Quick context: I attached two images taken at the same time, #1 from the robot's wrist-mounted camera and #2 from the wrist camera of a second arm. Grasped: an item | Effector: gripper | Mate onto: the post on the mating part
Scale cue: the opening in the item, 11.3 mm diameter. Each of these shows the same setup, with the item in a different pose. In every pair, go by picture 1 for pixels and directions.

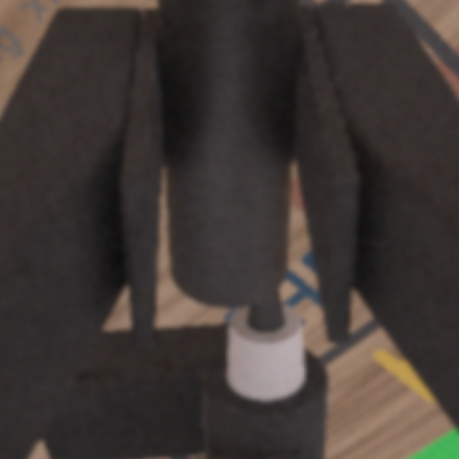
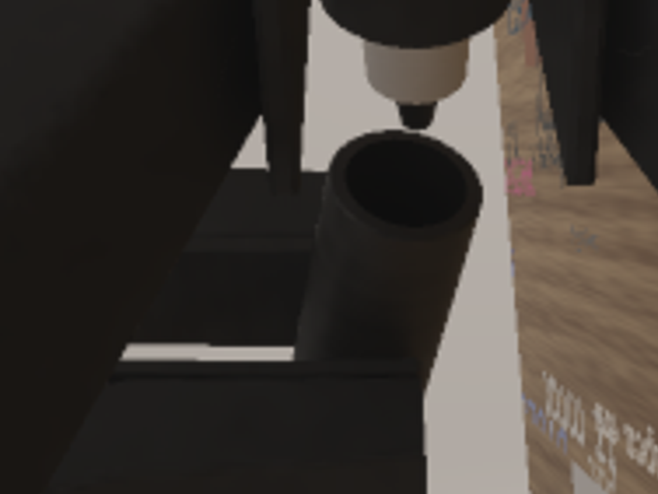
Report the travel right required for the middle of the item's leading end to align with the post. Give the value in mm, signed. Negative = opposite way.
4.6

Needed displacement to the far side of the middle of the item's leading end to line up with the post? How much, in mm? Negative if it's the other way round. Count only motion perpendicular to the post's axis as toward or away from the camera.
1.4

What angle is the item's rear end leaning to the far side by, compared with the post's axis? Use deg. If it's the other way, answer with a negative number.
-10

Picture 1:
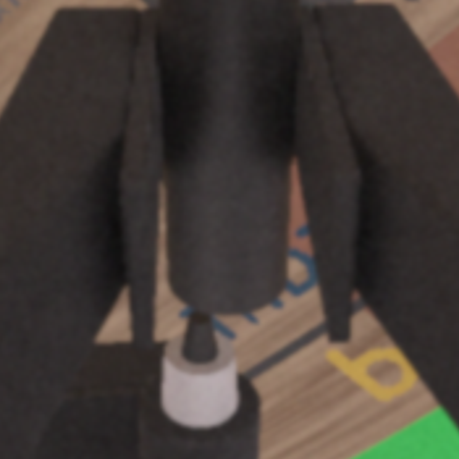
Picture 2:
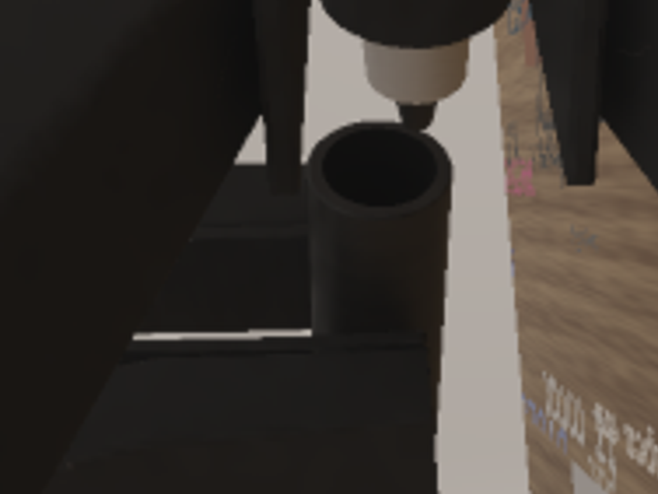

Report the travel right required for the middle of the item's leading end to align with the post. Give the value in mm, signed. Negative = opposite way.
-3.3

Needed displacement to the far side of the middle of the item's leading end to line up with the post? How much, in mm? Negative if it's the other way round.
3.5

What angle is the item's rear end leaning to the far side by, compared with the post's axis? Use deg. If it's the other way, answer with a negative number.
-2
